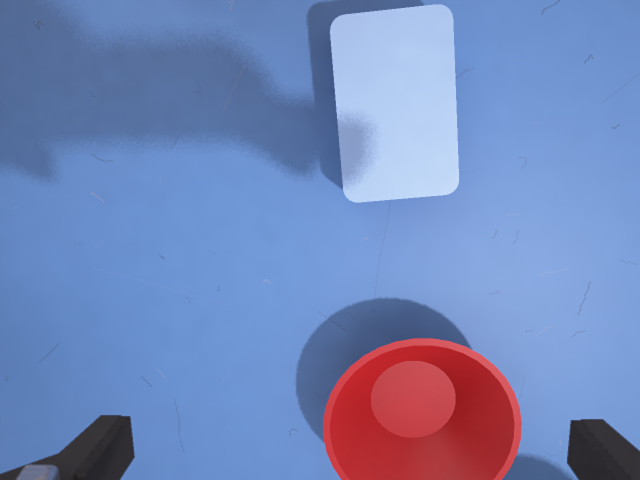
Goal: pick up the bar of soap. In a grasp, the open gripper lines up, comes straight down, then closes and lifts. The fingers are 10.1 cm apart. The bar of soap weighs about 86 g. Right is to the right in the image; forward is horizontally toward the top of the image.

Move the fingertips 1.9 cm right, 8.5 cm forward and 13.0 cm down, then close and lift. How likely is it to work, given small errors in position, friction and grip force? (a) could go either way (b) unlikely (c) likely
a

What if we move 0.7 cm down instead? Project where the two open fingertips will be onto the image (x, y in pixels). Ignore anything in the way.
(143, 419) and (553, 423)
